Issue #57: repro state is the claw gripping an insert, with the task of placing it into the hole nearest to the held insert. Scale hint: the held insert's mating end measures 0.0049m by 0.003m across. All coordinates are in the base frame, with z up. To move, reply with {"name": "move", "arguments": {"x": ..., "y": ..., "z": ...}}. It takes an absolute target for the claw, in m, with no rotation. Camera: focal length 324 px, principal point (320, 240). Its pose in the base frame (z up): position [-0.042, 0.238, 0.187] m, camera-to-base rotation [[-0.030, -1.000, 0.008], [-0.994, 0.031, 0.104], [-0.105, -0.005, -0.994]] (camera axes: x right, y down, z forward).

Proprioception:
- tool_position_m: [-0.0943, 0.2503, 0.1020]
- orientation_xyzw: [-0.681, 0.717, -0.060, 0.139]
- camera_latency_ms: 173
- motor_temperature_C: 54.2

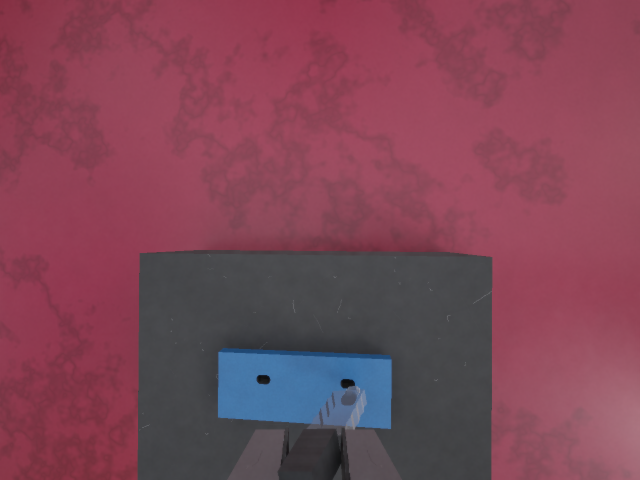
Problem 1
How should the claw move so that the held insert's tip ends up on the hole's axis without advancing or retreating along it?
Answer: {"name": "move", "arguments": {"x": -0.0930, "y": 0.2526, "z": 0.1020}}
